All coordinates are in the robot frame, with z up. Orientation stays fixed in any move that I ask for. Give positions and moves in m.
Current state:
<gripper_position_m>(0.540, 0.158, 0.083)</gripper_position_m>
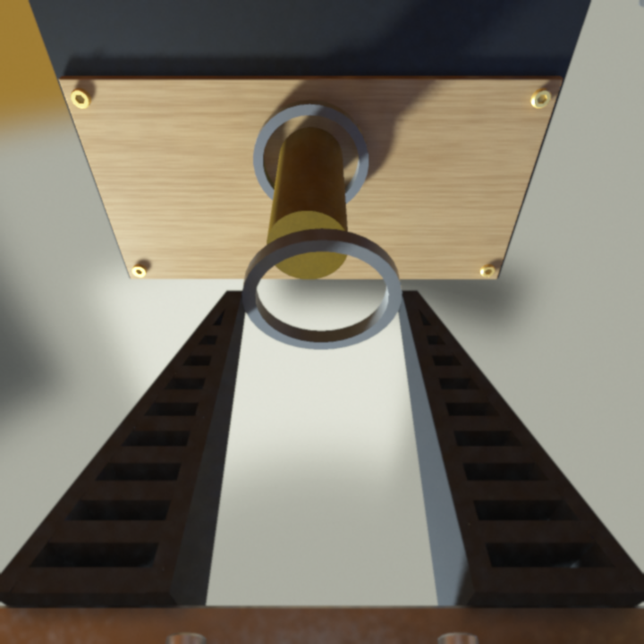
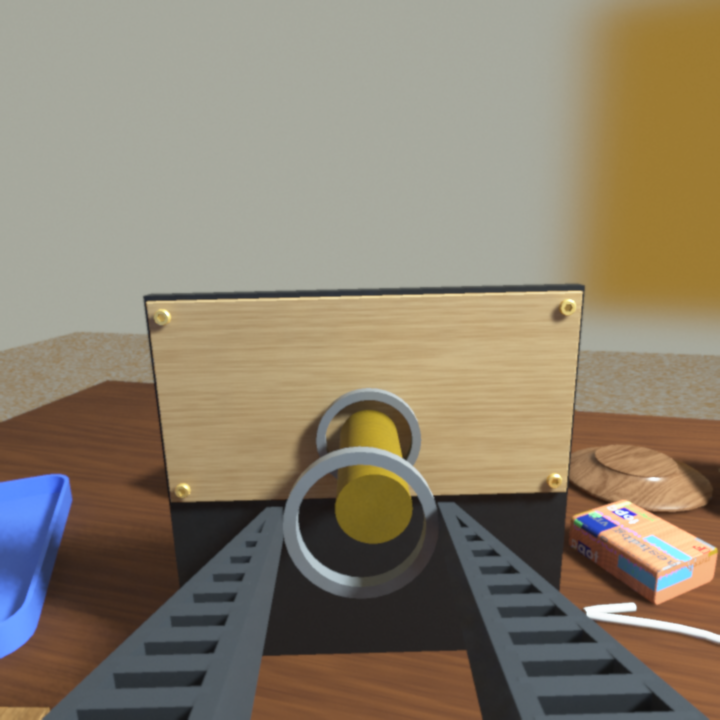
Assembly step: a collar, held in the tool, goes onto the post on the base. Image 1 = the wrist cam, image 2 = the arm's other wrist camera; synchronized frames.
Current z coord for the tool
0.083 m

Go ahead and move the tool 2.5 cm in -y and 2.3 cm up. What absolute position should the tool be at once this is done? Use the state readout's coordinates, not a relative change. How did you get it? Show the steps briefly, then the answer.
Now at (0.540, 0.158, 0.083)
Move by (0.000, -0.025, 0.023)
x: 0.540 + 0.000 = 0.540
y: 0.158 - 0.025 = 0.133
z: 0.083 + 0.023 = 0.106
Answer: (0.540, 0.133, 0.106)
